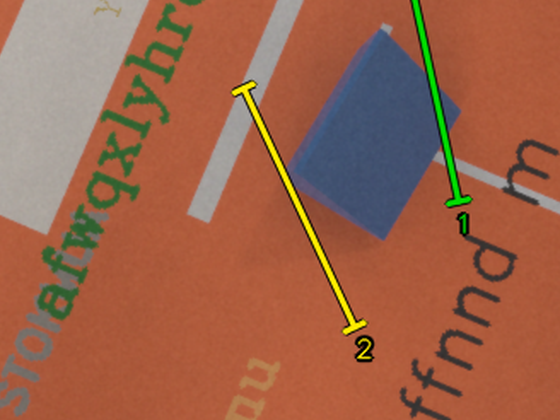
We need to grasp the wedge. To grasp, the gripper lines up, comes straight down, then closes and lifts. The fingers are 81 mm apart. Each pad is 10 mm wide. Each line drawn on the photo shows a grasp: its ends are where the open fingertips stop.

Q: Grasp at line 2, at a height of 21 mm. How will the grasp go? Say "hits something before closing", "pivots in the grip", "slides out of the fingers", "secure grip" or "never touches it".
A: slides out of the fingers
